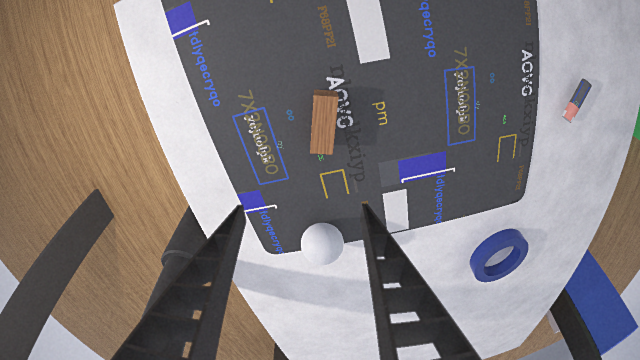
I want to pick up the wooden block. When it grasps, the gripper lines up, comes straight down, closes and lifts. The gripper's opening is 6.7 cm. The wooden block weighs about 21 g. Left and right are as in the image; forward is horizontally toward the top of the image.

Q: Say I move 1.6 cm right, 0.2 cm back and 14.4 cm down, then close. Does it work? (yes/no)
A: yes
